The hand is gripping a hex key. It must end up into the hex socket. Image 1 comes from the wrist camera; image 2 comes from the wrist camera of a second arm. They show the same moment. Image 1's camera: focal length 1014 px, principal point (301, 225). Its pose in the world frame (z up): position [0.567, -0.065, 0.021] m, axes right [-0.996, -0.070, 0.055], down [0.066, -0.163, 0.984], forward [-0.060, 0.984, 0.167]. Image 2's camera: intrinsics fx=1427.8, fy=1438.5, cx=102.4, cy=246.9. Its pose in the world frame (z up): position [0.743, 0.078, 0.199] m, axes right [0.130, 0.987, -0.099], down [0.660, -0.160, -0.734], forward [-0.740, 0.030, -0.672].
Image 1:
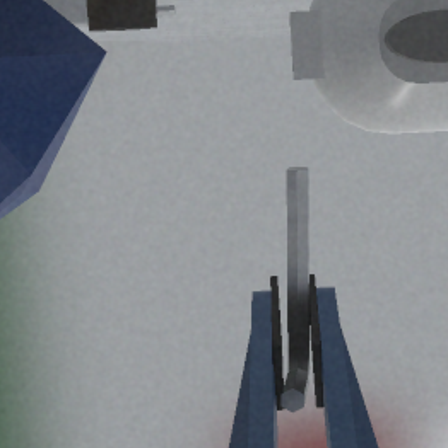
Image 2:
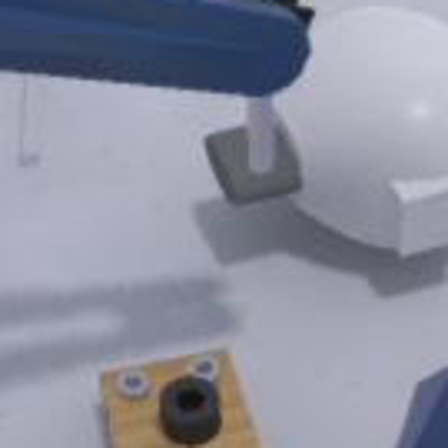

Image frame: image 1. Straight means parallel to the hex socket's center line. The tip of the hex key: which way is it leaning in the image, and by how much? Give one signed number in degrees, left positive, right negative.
-3°
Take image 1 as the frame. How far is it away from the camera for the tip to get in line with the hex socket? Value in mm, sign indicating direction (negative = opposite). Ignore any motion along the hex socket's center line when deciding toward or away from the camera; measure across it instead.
-18.4
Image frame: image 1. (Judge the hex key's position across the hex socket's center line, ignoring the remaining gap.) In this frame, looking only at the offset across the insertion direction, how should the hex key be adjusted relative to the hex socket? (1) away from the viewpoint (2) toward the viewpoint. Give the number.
2
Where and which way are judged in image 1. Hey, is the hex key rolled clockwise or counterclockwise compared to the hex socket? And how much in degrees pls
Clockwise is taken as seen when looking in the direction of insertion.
Unclear from this view: somewhere between 11° clockwise and 19° counterclockwise. A closer look or another angle would help.
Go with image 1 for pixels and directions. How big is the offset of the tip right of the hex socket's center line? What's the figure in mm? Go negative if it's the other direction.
27.2
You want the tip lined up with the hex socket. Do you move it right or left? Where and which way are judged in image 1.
left
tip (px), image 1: (297, 167)
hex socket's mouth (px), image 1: (123, 29)
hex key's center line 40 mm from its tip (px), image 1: (299, 382)
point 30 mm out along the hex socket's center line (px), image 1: (139, 220)
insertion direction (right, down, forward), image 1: [-0.06, -0.98, -0.17]
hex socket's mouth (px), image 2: (189, 399)
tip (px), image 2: (261, 166)
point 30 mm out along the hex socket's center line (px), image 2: (178, 270)
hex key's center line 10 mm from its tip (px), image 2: (260, 121)
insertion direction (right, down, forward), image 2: [0.10, 0.73, 0.67]
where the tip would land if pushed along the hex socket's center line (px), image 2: (264, 273)
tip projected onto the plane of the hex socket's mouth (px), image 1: (289, 23)
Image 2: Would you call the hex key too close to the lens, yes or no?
No
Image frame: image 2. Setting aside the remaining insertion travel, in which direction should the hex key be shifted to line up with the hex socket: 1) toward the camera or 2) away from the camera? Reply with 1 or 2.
1
